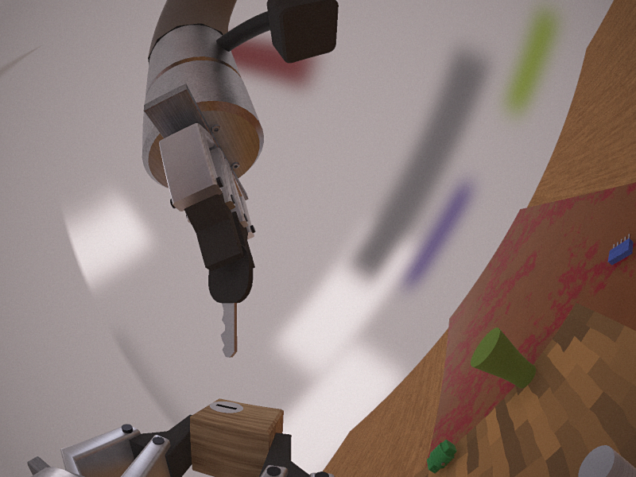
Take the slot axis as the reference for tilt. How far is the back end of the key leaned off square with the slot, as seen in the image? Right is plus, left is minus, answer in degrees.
-5°
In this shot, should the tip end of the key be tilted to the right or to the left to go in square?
It should be tilted to the left.
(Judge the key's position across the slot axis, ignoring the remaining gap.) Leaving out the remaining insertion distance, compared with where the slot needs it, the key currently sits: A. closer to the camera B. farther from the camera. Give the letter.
B
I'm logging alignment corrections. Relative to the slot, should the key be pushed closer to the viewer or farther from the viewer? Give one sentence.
It should be pushed closer to the viewer.
